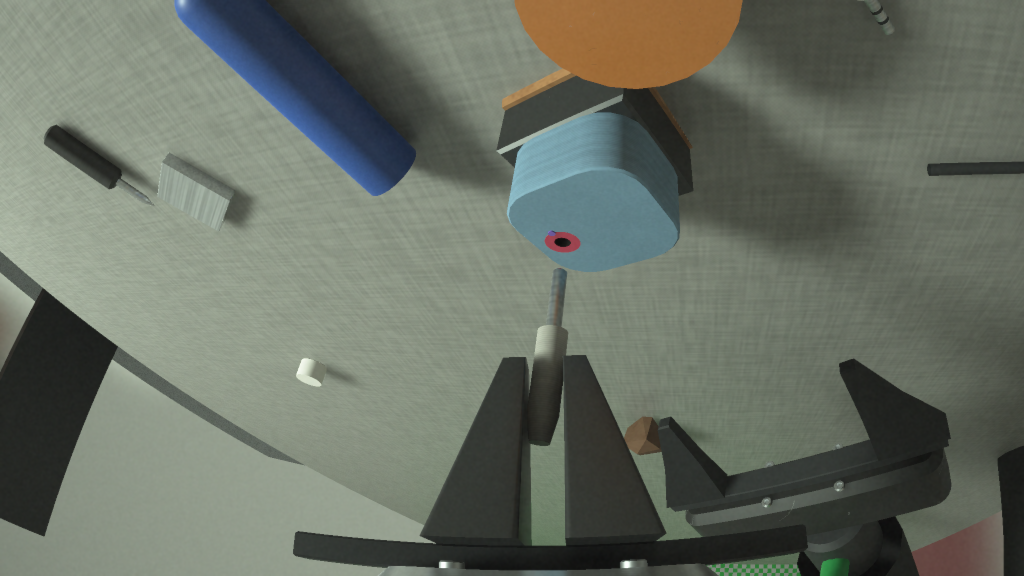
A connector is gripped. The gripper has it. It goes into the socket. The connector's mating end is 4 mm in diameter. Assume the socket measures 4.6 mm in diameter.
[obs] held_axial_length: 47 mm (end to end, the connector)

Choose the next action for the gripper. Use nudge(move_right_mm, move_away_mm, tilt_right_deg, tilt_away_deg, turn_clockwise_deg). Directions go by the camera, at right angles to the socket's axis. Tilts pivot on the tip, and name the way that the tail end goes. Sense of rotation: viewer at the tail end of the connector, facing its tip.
nudge(-0.1, 0.1, 0, 0, 0)
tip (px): (560, 270)
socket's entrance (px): (562, 242)
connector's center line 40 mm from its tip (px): (542, 416)
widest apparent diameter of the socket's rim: 17 px
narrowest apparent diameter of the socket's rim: 9 px
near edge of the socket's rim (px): (563, 237)
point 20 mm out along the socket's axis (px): (555, 306)
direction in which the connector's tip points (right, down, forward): [0.14, -0.86, 0.49]
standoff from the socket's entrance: 0.92 cm
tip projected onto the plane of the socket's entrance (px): (563, 242)
